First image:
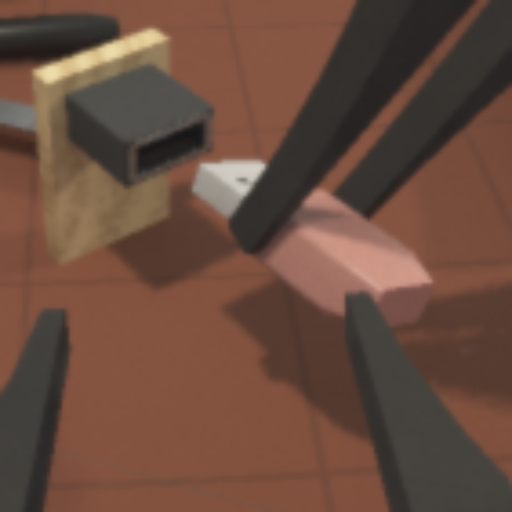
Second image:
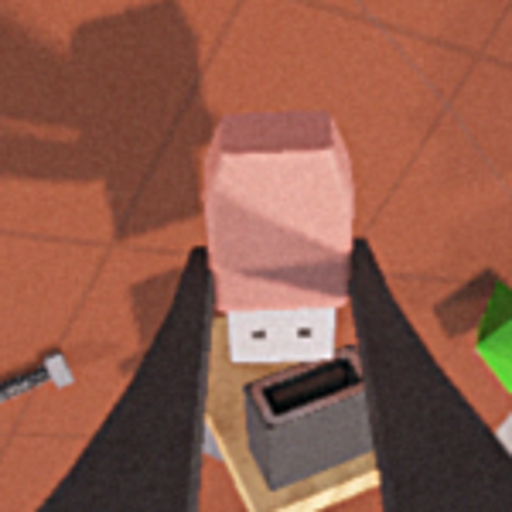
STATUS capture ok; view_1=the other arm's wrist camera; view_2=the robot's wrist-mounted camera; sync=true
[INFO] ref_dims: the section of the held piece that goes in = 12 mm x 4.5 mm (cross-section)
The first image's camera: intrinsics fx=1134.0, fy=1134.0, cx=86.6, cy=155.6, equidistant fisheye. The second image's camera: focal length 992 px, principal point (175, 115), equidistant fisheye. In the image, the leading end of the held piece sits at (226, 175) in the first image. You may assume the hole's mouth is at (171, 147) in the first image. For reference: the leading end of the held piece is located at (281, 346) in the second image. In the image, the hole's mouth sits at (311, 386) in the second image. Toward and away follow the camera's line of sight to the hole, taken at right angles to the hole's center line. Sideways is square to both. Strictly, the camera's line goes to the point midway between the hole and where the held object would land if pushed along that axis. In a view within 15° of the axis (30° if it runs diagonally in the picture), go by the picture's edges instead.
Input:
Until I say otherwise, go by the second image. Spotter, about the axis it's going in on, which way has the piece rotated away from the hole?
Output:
Clockwise
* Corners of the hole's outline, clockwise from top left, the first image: (134, 147), (205, 118), (205, 147), (135, 176)
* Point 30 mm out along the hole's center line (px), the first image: (310, 255)
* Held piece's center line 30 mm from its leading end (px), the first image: (374, 285)
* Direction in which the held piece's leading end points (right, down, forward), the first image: [-0.54, -0.44, 0.72]
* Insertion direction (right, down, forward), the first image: [-0.54, -0.46, 0.70]
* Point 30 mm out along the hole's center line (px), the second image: (311, 223)
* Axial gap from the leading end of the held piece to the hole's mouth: 9 mm
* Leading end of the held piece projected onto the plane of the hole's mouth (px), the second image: (282, 386)
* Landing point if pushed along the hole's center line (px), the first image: (189, 148)
